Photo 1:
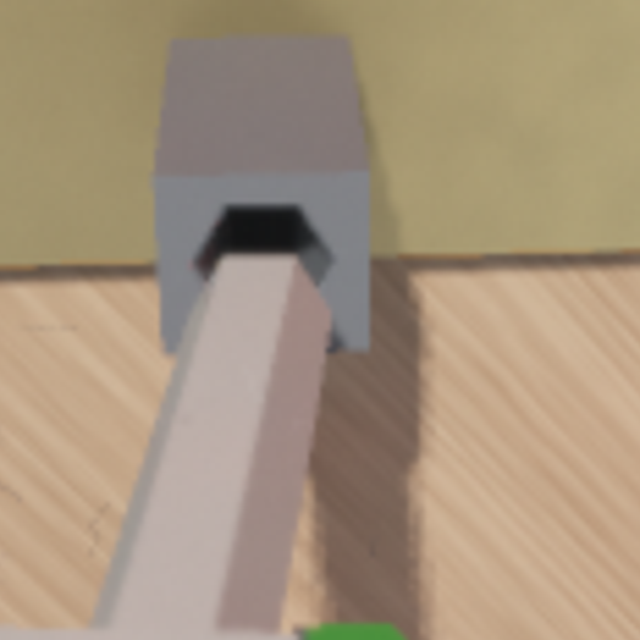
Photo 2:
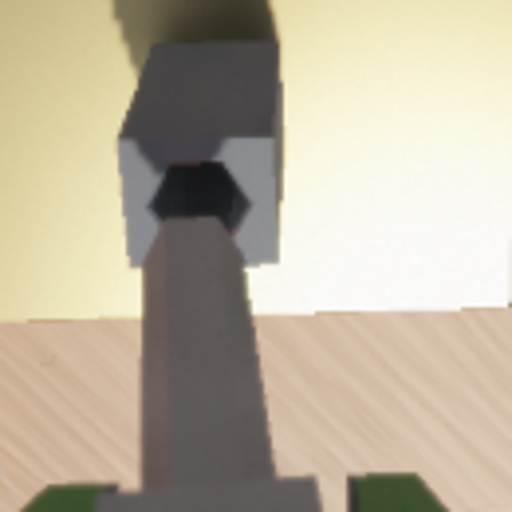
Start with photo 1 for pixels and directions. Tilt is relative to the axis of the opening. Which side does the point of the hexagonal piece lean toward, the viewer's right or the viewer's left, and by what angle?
The viewer's right, 6°
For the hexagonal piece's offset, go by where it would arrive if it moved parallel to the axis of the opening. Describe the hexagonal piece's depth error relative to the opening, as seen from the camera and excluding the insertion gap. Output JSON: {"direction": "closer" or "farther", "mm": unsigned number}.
{"direction": "closer", "mm": 1}
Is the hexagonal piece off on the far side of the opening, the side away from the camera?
No
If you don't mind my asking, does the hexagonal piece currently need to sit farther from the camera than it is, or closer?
farther
